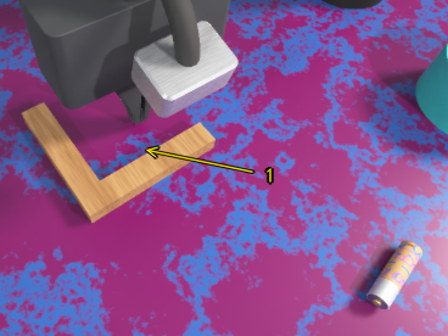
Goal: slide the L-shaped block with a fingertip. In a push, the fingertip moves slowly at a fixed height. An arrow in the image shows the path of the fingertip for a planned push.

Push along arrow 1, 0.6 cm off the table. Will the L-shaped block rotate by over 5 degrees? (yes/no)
yes
